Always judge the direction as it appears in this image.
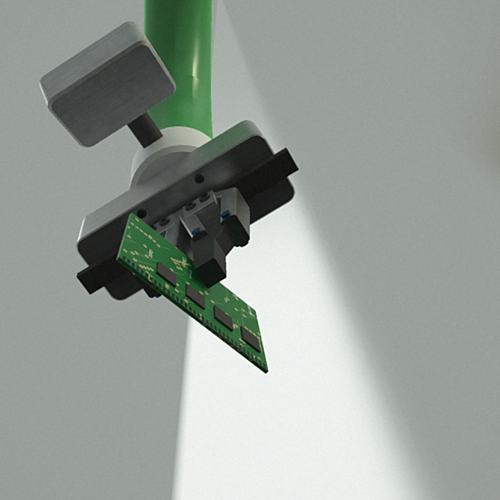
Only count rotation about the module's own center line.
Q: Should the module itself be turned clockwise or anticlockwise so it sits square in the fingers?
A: Clockwise
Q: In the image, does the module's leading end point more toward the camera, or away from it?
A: Toward
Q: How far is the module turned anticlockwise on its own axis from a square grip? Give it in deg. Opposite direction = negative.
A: +17.9
